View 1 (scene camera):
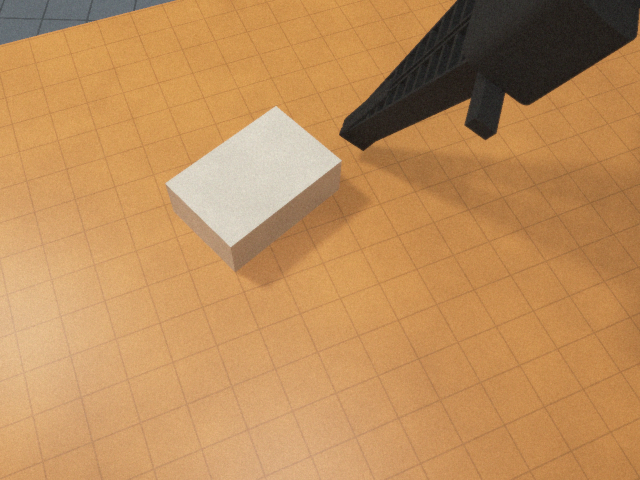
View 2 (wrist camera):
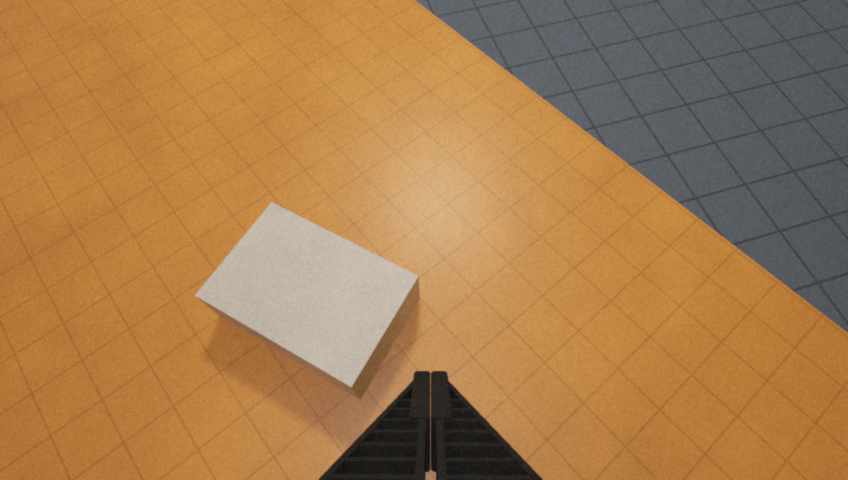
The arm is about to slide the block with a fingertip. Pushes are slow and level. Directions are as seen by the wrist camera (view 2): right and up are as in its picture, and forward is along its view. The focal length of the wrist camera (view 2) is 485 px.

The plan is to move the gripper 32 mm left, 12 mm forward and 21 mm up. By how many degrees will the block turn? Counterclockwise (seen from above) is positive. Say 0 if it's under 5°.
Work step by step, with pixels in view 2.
The push goes from (430, 392) to (342, 324).
In view 2, it goes mostly left.
The center of mass is at (314, 297).
The push's line passes through the center of mass.
Pushing left, through the center of mass, slides it with almost no turn.
Answer: 0
